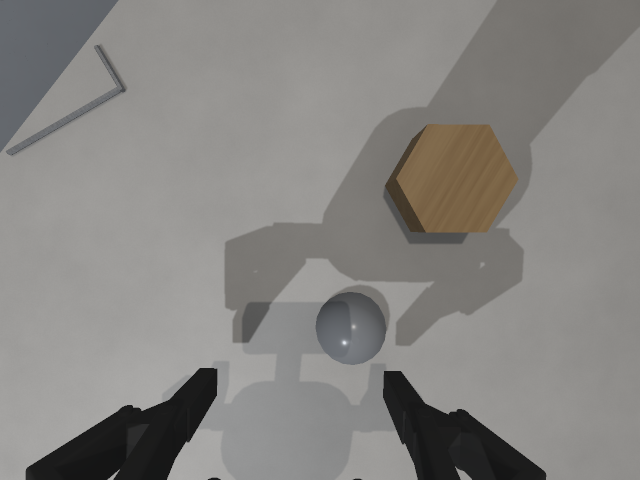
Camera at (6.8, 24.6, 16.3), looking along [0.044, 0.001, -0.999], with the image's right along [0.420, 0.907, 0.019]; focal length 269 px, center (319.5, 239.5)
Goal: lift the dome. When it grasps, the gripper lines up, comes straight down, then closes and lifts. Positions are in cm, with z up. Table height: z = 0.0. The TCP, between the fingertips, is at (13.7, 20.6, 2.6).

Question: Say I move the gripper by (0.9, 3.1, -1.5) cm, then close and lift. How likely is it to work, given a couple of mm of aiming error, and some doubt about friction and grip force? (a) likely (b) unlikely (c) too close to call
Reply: c

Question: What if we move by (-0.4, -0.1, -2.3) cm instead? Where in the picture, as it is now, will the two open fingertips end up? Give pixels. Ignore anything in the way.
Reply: (227, 354) and (370, 356)

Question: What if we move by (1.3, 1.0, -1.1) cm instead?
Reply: (250, 383) and (403, 385)
